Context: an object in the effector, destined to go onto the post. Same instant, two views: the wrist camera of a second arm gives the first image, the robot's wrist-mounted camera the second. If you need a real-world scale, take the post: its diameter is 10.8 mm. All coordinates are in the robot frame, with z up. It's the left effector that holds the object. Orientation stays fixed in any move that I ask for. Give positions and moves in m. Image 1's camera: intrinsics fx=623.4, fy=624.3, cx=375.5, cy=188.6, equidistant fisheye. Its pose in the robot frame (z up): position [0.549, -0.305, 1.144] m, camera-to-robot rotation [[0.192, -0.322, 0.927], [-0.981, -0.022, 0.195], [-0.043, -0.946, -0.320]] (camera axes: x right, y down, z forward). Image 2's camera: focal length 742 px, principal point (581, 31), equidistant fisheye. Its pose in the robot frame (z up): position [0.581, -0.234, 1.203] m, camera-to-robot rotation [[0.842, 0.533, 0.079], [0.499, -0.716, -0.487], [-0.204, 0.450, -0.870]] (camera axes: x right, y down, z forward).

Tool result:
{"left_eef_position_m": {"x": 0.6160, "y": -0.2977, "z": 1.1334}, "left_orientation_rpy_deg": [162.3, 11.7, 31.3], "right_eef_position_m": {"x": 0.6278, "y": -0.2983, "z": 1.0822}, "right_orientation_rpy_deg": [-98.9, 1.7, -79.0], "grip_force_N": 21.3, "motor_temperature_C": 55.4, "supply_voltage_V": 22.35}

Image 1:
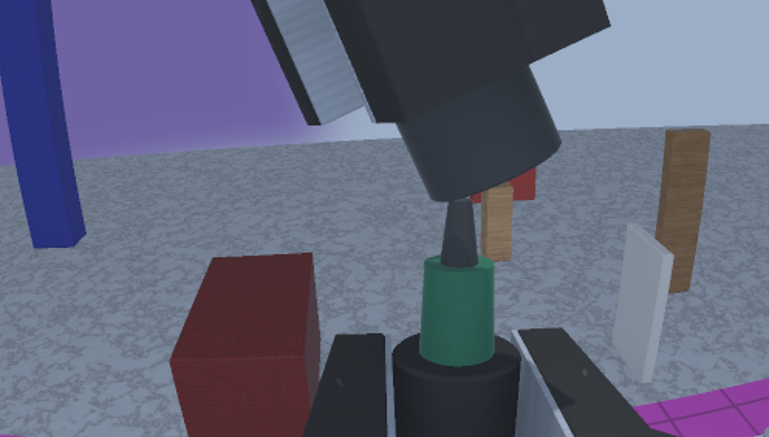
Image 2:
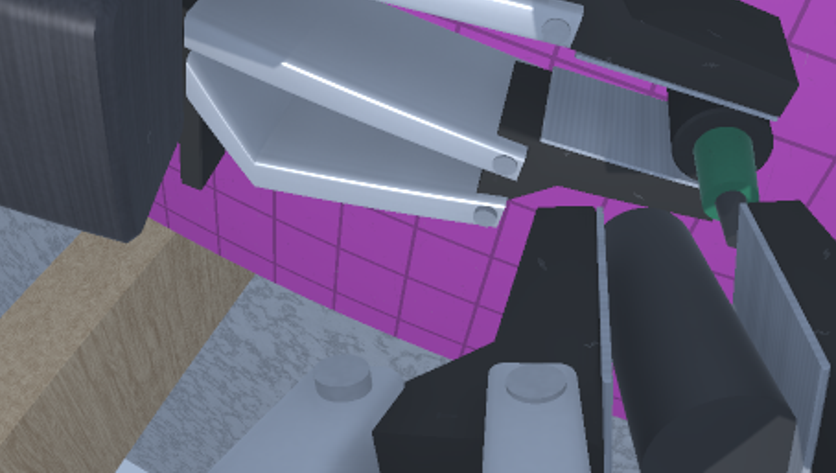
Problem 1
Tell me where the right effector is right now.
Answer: {"x": 0.6278, "y": -0.2983, "z": 1.0822}
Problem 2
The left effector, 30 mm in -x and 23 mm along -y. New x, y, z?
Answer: {"x": 0.5860, "y": -0.3207, "z": 1.1334}
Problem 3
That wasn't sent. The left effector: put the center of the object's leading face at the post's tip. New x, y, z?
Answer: {"x": 0.6295, "y": -0.2928, "z": 1.1251}
